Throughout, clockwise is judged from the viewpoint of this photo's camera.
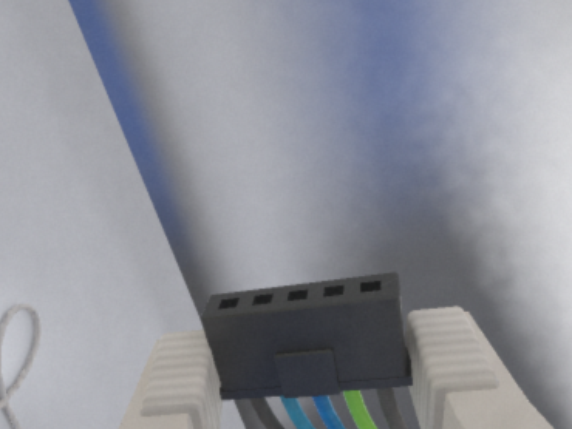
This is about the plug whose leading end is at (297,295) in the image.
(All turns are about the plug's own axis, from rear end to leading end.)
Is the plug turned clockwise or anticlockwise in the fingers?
clockwise
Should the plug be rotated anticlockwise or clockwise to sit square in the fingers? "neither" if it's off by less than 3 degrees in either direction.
anticlockwise
